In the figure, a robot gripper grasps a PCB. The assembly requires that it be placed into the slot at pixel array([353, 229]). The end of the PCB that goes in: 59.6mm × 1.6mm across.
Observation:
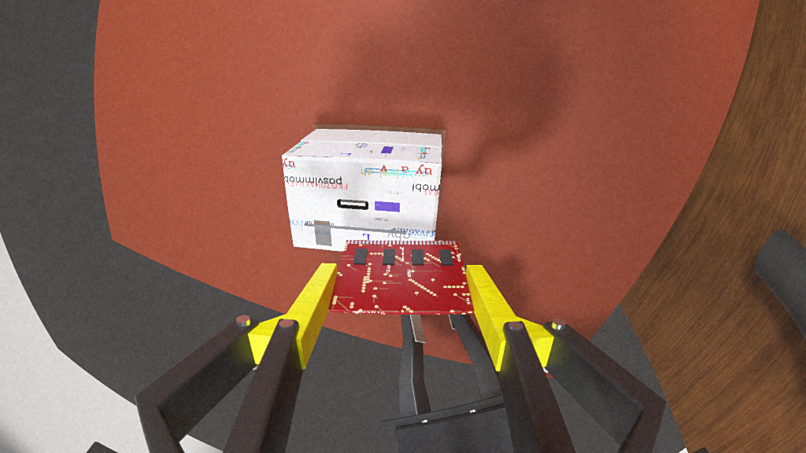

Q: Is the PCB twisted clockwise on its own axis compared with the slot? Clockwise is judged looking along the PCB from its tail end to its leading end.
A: no
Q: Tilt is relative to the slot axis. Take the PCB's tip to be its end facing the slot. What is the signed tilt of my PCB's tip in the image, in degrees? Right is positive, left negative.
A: -5°
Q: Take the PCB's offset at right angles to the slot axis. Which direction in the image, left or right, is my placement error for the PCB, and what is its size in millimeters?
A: Right, 27.3 mm
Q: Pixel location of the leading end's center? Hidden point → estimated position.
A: (401, 241)
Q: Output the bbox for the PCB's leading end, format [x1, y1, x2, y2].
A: [348, 239, 455, 243]
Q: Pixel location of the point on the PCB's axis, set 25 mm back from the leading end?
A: (401, 270)
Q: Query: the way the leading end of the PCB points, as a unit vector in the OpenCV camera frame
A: [0.00, -0.50, 0.87]
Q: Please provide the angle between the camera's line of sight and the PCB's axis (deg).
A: 32
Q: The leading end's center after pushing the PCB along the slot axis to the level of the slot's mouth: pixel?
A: (403, 233)
